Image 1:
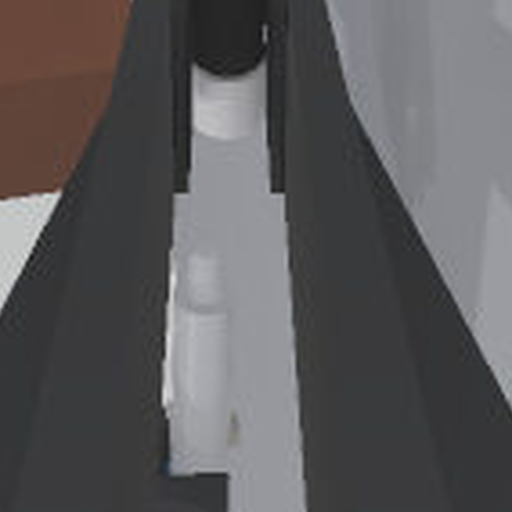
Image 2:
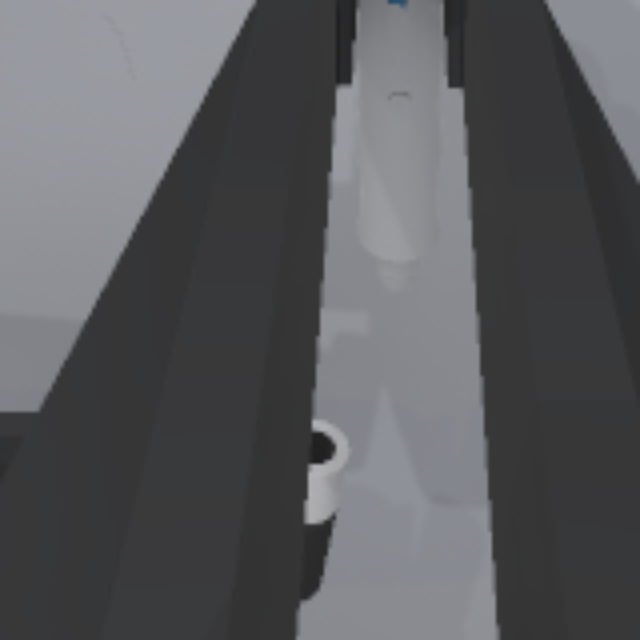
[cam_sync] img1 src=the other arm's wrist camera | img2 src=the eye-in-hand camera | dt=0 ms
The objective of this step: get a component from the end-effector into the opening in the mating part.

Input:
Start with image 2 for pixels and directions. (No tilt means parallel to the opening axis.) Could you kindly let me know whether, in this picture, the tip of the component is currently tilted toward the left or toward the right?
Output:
The tip is tilted toward the right.
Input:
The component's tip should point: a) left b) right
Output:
a
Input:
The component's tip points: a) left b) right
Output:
b
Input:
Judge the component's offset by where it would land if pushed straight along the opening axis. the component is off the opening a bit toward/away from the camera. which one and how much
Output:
toward, 1 mm
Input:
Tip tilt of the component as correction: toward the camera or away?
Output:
As correction, the tip should be tilted 3° toward the camera.
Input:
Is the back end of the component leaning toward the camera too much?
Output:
Yes
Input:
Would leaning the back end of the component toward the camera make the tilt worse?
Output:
Yes
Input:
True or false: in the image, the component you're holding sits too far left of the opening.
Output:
False
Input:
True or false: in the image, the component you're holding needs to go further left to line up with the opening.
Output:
True
